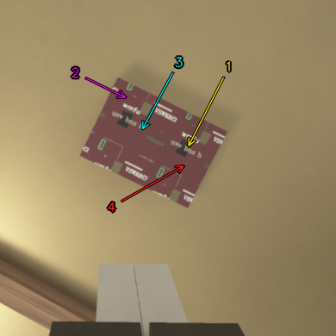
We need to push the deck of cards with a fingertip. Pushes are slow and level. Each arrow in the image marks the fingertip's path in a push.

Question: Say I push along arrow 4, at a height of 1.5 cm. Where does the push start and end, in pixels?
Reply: From (122, 200) to (183, 166)

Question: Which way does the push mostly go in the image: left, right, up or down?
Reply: right

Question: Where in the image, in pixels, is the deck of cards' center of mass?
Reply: (151, 142)

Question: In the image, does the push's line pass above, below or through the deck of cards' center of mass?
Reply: Below it

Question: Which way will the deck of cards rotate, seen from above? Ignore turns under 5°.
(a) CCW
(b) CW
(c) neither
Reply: a
